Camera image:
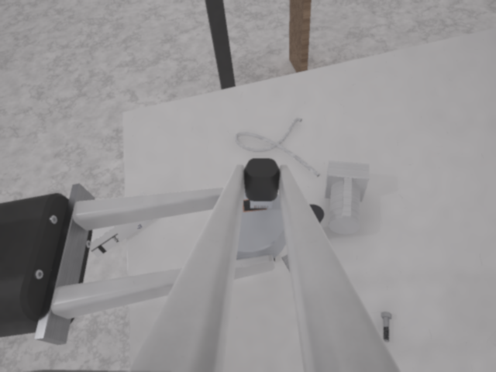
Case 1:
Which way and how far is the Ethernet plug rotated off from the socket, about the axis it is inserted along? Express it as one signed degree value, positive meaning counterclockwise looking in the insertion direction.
-7°
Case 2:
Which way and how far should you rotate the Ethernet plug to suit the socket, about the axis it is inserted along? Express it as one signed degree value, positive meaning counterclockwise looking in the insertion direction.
+7°
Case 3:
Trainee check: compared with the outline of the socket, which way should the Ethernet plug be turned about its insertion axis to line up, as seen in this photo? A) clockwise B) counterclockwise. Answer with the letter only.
B
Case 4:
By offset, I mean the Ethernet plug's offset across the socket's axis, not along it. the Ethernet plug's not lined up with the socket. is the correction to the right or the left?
to the left
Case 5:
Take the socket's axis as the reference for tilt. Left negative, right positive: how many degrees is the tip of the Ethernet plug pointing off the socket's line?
-3°
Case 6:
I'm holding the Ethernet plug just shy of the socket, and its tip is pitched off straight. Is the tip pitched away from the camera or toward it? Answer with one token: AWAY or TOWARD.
AWAY
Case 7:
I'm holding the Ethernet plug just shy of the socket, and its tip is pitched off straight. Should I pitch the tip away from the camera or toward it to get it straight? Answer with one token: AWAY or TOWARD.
TOWARD
